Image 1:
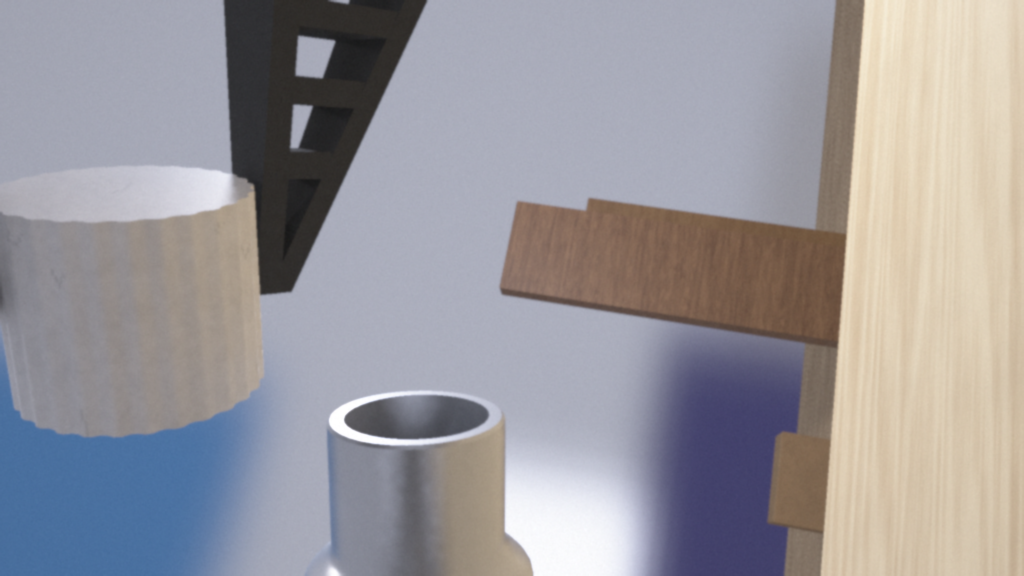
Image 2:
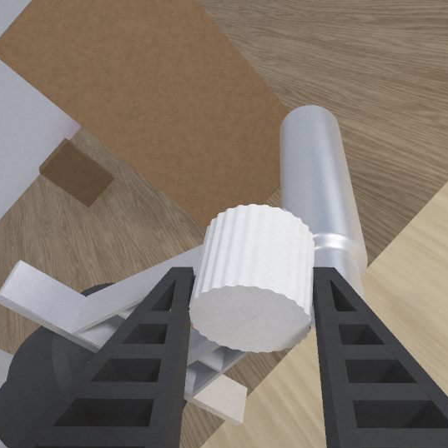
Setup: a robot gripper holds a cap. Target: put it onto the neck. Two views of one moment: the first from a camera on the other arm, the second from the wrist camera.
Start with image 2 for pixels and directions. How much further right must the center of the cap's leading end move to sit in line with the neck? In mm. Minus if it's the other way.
+17.3

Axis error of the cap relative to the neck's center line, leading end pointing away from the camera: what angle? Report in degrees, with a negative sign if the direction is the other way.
-9

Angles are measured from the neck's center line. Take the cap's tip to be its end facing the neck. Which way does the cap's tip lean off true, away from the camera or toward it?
Toward

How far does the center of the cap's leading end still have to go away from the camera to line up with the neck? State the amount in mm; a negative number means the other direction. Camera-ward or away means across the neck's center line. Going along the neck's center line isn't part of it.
+27.7

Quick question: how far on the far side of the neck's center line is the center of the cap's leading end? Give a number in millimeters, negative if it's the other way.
-27.7

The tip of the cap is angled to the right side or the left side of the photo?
It is angled to the right side.

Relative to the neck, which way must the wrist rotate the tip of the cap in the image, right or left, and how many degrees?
Left, 6 degrees
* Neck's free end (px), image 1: (416, 415)
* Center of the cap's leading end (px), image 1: (145, 380)
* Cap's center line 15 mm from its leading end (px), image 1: (132, 257)
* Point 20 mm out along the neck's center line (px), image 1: (413, 234)
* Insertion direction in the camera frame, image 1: [0.00, 0.99, 0.16]
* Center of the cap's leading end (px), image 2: (259, 242)
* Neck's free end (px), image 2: (330, 309)
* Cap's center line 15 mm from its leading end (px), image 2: (252, 293)
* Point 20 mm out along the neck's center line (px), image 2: (337, 369)
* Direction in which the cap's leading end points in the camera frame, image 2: [0.12, -0.75, 0.65]
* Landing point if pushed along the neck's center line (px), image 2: (259, 236)
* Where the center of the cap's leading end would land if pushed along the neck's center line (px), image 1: (146, 400)

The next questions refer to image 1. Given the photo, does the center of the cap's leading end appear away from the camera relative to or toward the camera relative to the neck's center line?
Away
